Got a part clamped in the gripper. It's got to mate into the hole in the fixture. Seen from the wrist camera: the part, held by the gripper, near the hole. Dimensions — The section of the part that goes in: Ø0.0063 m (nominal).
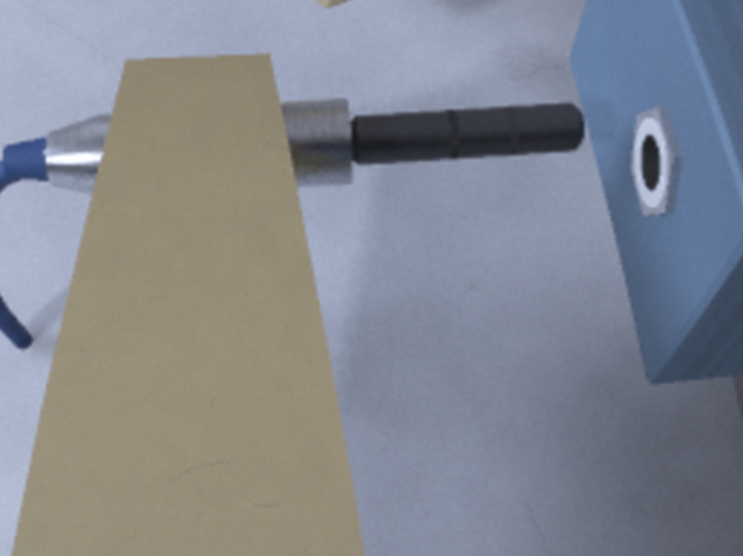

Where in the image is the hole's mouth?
(650, 162)
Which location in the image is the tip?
(579, 126)
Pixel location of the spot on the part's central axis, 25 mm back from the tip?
(388, 138)
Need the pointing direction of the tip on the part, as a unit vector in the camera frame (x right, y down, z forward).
[0.99, -0.06, -0.08]
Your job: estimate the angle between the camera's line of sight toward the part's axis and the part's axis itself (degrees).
74°
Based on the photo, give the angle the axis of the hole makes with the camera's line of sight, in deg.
69°
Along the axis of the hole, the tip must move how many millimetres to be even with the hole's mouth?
6.9 mm
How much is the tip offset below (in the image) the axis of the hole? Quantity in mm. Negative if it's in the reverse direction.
-4.9
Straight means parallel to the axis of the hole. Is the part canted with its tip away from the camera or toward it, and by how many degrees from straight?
Tip toward the camera, 2°
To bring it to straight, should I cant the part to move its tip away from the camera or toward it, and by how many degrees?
Tip away from the camera, 2°
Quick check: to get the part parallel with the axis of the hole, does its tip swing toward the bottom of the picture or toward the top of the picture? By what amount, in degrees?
Down, 1°
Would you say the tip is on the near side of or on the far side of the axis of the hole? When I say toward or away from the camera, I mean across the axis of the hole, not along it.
Far side
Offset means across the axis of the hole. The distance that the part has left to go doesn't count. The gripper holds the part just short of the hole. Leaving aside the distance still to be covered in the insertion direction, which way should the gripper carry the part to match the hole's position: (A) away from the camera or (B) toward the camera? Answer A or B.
B
